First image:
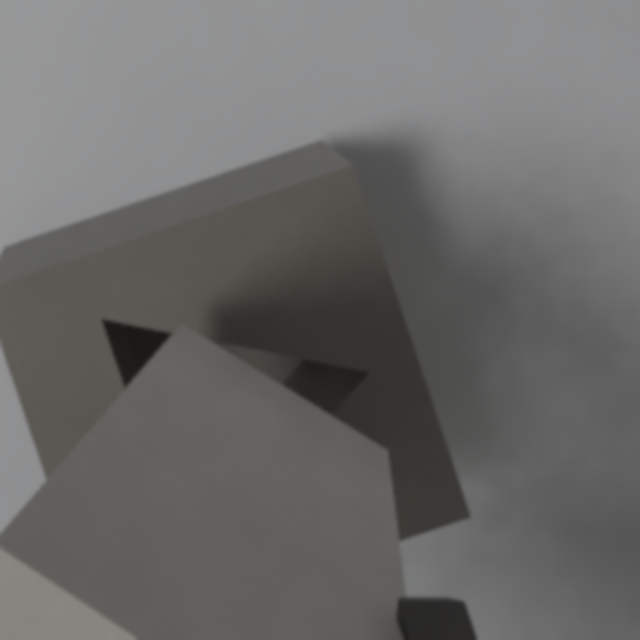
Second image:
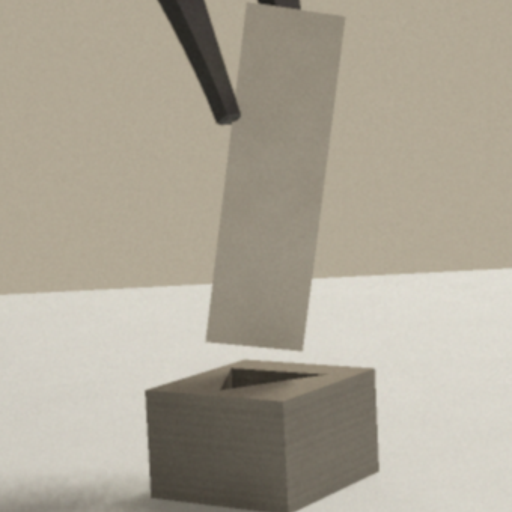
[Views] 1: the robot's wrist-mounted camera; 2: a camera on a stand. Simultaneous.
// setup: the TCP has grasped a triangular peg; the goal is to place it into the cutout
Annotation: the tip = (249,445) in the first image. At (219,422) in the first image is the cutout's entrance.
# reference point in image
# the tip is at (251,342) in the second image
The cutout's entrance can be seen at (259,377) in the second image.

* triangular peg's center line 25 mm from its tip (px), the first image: (237,484)
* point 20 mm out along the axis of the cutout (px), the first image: (227,462)
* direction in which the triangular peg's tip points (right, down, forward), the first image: [0.14, 0.09, 0.99]
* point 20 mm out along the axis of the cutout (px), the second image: (257,324)
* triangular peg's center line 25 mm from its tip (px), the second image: (259,275)
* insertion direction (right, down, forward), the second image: [0.04, 0.99, 0.10]
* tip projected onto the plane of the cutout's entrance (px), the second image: (252,379)
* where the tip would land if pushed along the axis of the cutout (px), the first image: (242,418)
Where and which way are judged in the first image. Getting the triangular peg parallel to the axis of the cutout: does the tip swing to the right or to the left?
left
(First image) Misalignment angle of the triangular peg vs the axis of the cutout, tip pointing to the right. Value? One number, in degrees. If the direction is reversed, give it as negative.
7
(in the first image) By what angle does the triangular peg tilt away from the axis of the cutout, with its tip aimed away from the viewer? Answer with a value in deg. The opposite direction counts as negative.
7
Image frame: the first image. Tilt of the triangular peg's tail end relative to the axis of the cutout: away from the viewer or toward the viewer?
toward
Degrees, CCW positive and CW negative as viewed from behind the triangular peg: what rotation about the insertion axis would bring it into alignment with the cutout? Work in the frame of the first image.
19°
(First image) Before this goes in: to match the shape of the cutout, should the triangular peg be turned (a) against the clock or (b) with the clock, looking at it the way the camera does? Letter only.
a
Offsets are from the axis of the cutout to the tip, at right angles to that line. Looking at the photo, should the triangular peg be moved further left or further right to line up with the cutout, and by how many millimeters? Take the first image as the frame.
Further left, 3.8 mm
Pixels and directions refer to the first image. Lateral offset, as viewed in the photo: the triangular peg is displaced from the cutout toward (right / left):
Right
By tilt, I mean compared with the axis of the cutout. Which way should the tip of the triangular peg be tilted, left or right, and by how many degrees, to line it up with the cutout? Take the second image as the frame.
Right, 10 degrees
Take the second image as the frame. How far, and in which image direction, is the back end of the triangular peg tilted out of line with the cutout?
10° to the right
